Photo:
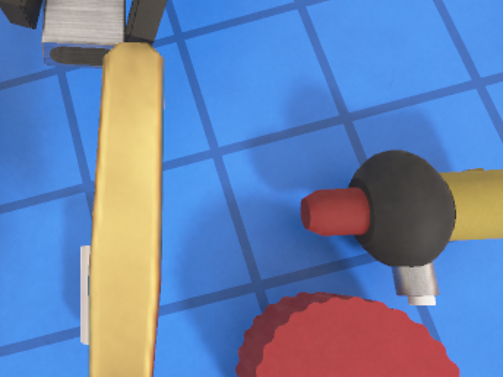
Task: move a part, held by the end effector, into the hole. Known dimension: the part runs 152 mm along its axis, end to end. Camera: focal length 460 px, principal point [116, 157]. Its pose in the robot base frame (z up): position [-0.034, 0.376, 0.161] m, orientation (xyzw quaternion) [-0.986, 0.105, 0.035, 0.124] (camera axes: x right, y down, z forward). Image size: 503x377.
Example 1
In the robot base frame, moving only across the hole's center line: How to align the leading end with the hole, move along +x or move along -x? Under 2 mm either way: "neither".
-x
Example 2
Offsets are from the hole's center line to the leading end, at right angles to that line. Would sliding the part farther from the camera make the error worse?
No
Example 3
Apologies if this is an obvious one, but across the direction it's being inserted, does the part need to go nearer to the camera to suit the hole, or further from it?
further
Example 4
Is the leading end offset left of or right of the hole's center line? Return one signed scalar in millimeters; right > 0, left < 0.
13
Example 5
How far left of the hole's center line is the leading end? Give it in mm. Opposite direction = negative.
-13
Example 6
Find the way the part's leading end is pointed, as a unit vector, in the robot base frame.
[0.23, 0.96, -0.12]
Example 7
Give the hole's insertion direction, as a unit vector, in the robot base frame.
[0.20, 0.97, -0.14]
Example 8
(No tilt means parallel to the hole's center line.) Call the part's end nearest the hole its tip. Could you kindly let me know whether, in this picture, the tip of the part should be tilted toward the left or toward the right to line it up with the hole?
The tip should be tilted toward the left.
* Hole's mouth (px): [83, 56]
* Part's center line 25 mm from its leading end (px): [130, 137]
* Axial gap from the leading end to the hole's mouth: 0 mm
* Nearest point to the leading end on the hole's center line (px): [83, 57]
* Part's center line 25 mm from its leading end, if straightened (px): [134, 136]
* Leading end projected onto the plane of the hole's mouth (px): [134, 45]
